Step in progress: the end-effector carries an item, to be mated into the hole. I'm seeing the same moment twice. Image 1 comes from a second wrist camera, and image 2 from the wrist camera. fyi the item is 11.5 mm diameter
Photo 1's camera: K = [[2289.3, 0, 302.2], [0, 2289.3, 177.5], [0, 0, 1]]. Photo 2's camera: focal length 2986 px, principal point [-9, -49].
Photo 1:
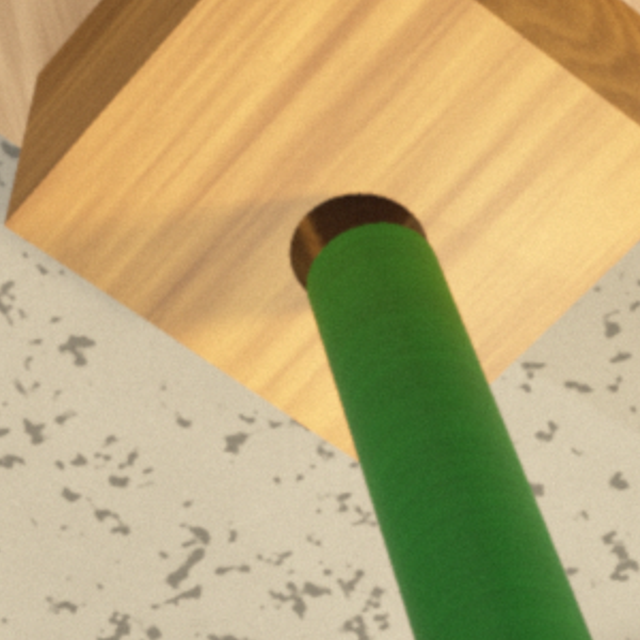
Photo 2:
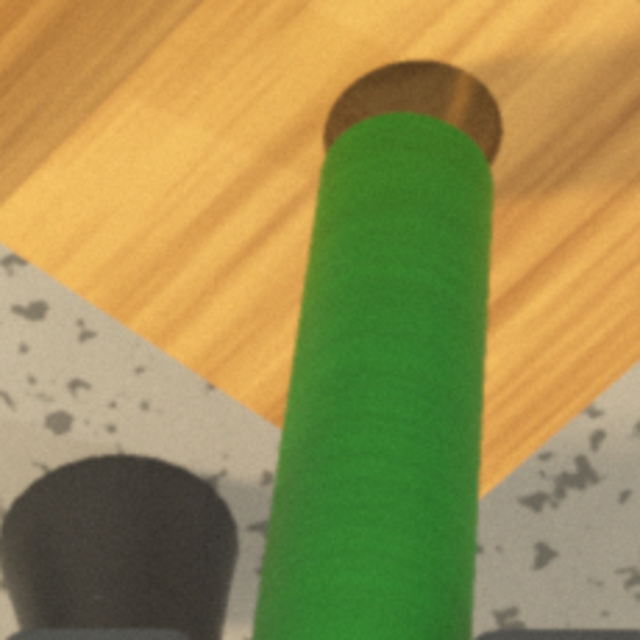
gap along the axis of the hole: 4.1 mm
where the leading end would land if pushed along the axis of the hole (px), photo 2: [399, 143]
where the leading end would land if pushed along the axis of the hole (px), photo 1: [369, 247]
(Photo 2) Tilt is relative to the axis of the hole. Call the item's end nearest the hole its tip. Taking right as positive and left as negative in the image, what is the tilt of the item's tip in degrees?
9°
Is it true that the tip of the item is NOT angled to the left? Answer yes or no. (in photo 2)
yes
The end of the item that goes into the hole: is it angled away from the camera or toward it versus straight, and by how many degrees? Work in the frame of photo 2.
Away from the camera, 5°
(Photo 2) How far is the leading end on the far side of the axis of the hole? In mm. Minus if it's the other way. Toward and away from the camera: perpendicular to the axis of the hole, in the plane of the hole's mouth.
+0.4
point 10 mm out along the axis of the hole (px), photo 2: [432, 220]
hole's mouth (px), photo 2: [413, 135]
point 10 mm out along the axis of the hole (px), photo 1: [361, 316]
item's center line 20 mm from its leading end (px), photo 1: [421, 414]
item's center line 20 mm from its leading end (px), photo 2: [390, 348]
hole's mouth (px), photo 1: [359, 253]
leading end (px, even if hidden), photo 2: [407, 176]
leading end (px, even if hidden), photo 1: [370, 272]
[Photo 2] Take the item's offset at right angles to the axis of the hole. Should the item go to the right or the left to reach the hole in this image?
The right
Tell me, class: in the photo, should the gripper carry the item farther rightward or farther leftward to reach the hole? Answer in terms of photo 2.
It should carry it farther rightward.
